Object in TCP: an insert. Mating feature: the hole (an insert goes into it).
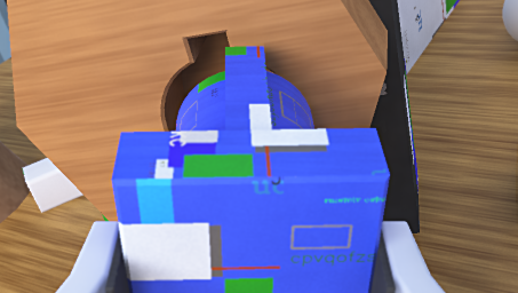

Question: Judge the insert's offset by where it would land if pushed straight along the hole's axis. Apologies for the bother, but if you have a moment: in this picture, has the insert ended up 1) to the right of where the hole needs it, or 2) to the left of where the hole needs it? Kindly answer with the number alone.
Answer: 1
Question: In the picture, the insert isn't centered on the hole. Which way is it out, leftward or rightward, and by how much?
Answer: Rightward, 5.2 mm
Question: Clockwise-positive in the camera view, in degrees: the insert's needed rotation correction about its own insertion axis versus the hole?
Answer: -14°
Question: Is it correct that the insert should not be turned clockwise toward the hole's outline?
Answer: Yes
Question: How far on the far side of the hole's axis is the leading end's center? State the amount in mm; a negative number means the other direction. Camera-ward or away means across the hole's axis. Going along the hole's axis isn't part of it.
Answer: -2.4
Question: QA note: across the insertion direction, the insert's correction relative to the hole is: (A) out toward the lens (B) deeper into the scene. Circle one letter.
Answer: B
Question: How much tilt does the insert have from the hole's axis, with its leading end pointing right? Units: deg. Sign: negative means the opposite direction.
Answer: -11
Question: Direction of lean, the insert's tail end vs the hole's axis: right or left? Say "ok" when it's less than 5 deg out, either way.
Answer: Right
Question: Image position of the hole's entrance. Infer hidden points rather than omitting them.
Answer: [230, 121]
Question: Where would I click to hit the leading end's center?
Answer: [244, 130]
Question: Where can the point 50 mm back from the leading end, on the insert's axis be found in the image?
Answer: [249, 239]
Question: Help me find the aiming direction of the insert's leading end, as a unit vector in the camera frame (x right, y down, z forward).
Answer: [-0.03, -0.65, 0.76]
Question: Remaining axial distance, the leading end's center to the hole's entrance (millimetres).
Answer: 6.0 mm
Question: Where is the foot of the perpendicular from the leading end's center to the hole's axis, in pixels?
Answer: [226, 131]
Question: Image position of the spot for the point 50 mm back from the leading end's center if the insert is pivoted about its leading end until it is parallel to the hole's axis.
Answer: [211, 234]
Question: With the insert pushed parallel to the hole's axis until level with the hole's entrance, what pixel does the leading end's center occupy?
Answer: [248, 120]
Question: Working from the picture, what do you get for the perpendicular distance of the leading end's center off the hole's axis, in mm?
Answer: 5.7 mm
